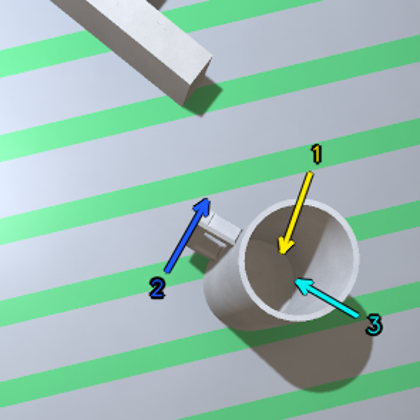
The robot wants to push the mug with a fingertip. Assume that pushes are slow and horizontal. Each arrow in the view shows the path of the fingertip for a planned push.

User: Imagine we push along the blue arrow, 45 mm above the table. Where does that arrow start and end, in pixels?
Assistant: From (167, 270) to (206, 201)

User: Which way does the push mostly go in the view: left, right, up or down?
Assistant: up

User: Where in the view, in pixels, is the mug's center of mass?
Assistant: (260, 271)

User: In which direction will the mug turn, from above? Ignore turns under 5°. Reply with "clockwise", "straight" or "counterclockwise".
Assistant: clockwise
